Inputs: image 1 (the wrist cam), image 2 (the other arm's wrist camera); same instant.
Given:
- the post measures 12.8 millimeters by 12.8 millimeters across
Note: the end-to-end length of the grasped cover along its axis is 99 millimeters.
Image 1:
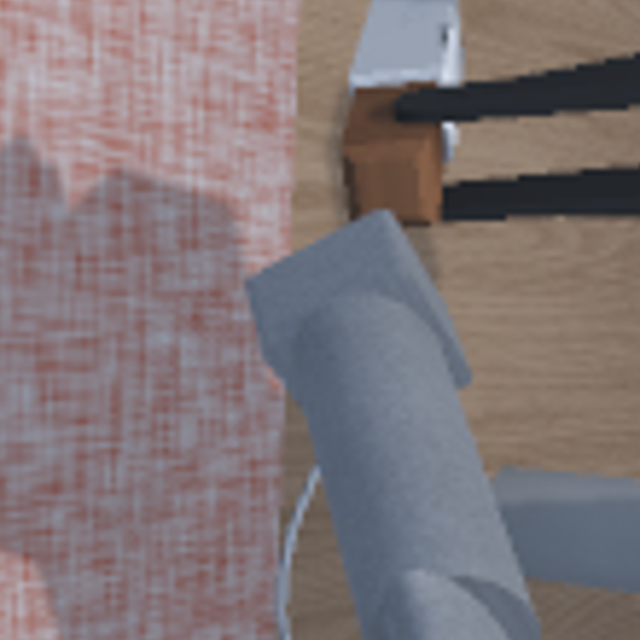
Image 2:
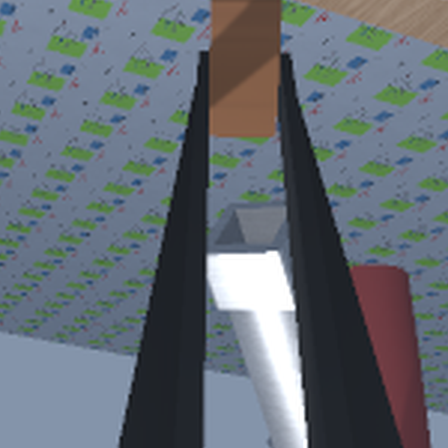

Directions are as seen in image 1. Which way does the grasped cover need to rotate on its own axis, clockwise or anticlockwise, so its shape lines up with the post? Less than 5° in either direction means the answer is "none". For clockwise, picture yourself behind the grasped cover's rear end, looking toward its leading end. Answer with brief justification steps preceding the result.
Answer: Across its leading end, its midline runs from (278, 332) to (419, 259)
Matched to the post, that would run from (270, 312) to (426, 279)
So it's rolled about 20° anticlockwise
So: clockwise

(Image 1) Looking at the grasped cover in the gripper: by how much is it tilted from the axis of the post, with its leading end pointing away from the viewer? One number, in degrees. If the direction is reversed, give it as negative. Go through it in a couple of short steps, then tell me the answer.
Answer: Leading end at (348, 296)
50 mm back along its center line: (436, 583)
If it were straight, that would be at (307, 488)
The difference has a component of 85.7 px away from the viewer
At about 8.2 px/mm, that's 85.7 / 8.2 = 10.5 mm
Its rear end leans asin(10.5 / 50) = 12° that way, so its leading end points toward the viewer
So: -12

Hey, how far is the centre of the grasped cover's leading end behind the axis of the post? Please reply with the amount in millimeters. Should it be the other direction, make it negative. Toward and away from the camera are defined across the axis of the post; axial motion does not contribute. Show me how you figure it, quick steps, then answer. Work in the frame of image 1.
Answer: Image 1: leading end at (348, 296), post at (388, 190)
Image 2: leading end at (252, 225), post at (241, 124)
Let g be the gap along the axis, d the offset away from image 1's camera, and s the offset to the right in image 1
s ≈ -2.5 mm
In image 1 it looks 13.9 mm out along the axis: 0.33 g + 0.94 d + 0.01 s = 13.9
In image 2 it looks 22.0 mm out along the axis: 0.8 g - 0.2 d + 0.56 s = 22.0
Solving: g = 30.3 mm, d = 4.2 mm
So: 4.2

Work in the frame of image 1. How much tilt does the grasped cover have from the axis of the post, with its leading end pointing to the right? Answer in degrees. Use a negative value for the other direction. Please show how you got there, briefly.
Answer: Leading end at (348, 296)
50 mm back along its center line: (436, 583)
If it were straight, that would be at (307, 488)
The difference has a component of 148.0 px to the right
At about 9.58 px/mm, that's 148.0 / 9.58 = 15.4 mm
Its rear end leans asin(15.4 / 50) = 18° that way, so its leading end points to the left
So: -18
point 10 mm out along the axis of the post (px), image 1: (383, 215)
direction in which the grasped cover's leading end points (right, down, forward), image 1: [-0.20, -0.72, 0.67]
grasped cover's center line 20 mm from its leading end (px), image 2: (277, 302)
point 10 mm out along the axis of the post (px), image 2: (240, 163)
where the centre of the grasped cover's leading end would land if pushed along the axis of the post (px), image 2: (256, 113)
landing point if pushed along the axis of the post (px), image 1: (366, 213)
